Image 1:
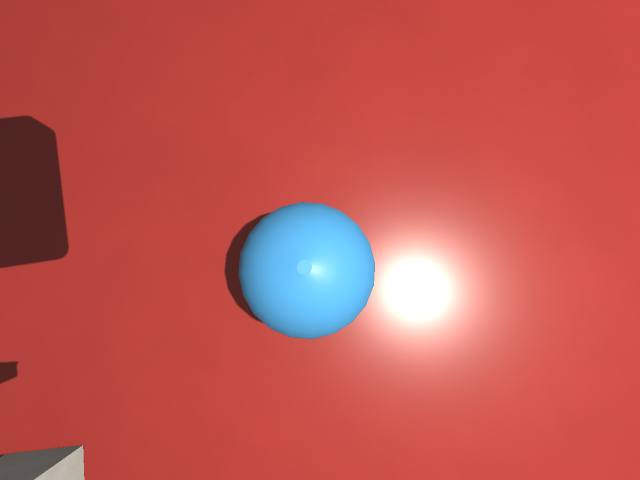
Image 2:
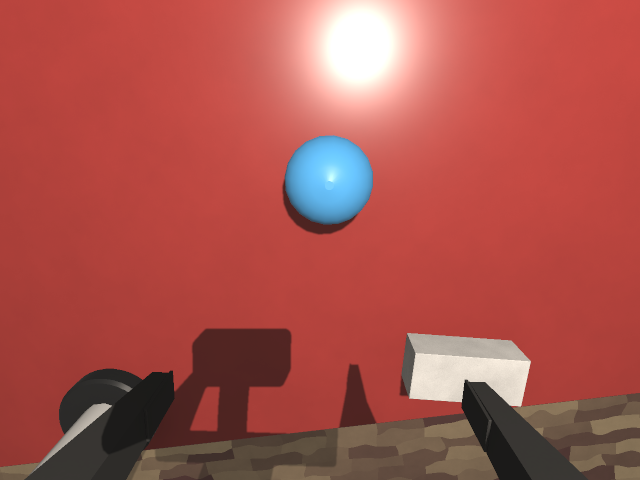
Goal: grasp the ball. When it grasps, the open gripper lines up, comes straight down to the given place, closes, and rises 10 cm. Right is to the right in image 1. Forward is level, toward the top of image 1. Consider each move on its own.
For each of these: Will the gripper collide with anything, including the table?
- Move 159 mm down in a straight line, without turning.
No
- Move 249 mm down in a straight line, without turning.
Yes
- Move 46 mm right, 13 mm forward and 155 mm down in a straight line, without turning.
No
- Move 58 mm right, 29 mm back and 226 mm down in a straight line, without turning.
Yes
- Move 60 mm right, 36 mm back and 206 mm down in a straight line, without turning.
Yes
